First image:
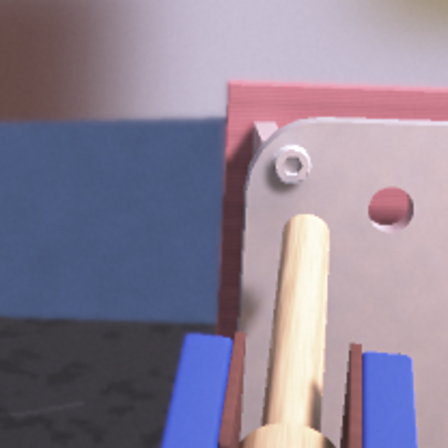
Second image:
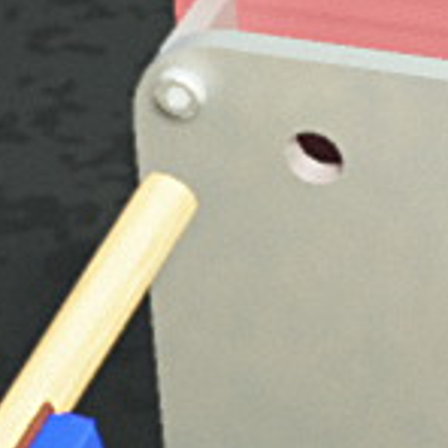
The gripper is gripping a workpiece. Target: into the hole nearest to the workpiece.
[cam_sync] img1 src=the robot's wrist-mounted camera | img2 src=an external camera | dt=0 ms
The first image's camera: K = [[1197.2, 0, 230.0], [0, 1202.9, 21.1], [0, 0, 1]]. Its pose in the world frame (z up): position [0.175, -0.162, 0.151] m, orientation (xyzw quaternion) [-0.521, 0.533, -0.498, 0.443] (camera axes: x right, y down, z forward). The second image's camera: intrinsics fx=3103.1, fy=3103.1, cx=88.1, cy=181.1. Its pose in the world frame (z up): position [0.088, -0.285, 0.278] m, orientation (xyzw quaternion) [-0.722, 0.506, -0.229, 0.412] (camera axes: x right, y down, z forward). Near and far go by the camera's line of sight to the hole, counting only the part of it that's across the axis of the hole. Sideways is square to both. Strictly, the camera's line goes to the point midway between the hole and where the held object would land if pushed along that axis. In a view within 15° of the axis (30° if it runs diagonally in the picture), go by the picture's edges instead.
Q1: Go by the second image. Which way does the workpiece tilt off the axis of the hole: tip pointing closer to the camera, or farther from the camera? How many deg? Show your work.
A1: Tip at (169, 194)
20 mm back along its center line: (71, 350)
If it were straight, that would be at (91, 312)
The difference has a component of 50.2 px farther from the camera
At about 7.74 px/mm, that's 50.2 / 7.74 = 6.5 mm
Its tail end leans asin(6.5 / 20) = 19° that way, so its tip points closer to the camera
=> Closer, 19°

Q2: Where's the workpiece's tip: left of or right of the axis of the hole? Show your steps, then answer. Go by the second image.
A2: Tip at (169, 194), hole at (314, 157)
Gap along the axis ≈ 8.1 mm
Pushed straight in, it lands at (199, 150)
Its miss has a component of 100.7 px left
Scale that way ≈ 10.18 px/mm
Offset = 100.7 / 10.18 = 9.9 mm
=> Left

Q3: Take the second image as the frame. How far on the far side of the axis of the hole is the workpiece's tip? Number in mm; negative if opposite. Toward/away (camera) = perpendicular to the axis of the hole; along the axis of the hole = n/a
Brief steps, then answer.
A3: The second image: tip at (169, 194), hole at (314, 157)
The first image: tip at (306, 234), hole at (391, 209)
Let g be the gap along the axis, d the offset away from the second image's camera, and s the offset to the right in the second image
s ≈ -9.9 mm
In the second image it looks 10.3 mm out along the axis: 0.63 g + 0.78 d + 0.02 s = 10.3
In the first image it looks -10.2 mm across the axis (right is positive): -0.93 d + 0.37 s = -10.2
Solving: g = 8.0 mm, d = 7.0 mm
=> 7.0
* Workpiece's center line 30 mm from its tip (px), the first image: (293, 401)
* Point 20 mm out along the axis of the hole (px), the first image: (426, 257)
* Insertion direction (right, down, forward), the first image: [-0.06, -0.11, 0.99]
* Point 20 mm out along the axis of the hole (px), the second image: (243, 273)
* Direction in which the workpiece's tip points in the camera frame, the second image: [0.47, -0.73, 0.49]
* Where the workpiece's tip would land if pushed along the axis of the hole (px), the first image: (298, 216)
